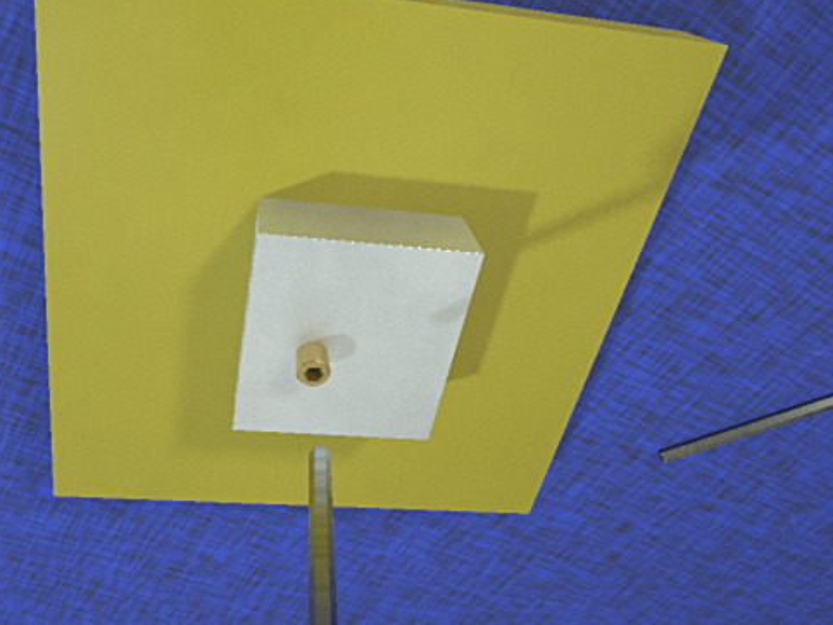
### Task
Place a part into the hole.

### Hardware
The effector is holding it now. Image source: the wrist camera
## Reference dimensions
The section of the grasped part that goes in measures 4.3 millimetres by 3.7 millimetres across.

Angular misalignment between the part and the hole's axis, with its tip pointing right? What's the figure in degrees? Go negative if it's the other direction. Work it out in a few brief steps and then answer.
Tip at [319, 453]
20 mm back along its center line: [321, 552]
If it were straight, that would be at [328, 564]
The difference has a component of 6.4 px left
At about 6.11 px/mm, that's 6.4 / 6.11 = 1.0 mm
Its back end leans asin(1.0 / 20) = 3° that way, so its tip points right
Answer: 3

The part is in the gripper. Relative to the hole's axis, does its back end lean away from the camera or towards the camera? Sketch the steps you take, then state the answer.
If it were straight, the part would be seen about 52° from end-on
It's seen about 45° from end-on
Its back end leans 52 - 45 = 7° towards the camera, so its tip points away from the camera
Answer: towards

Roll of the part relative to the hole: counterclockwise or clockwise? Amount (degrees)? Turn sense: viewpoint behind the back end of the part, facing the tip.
Hard to tell from this view: somewhere between 1° counterclockwise and 30° counterclockwise. I'd look again from closer, or from another side.

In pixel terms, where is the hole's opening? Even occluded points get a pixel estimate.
[313, 374]

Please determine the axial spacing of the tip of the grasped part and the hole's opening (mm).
19.7 mm

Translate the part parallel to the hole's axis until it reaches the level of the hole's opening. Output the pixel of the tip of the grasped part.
[313, 374]

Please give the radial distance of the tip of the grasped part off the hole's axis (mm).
0.1 mm
